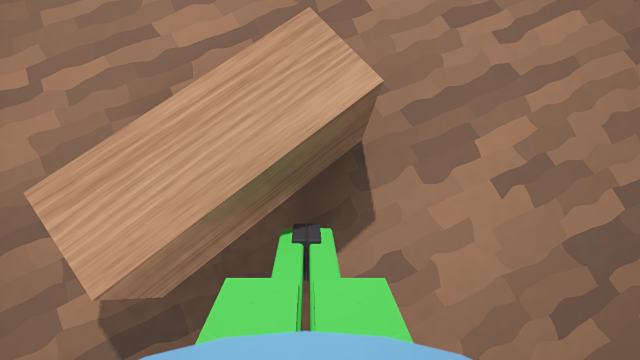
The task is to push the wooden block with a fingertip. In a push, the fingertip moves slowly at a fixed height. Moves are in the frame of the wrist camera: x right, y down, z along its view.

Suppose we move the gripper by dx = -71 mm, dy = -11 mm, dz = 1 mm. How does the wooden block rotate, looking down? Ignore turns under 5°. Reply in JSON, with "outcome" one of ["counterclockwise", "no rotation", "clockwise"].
{"outcome": "clockwise"}

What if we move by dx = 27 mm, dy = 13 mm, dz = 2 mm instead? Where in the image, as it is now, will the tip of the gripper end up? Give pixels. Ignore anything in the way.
(371, 272)

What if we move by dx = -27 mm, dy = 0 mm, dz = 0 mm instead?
(241, 242)
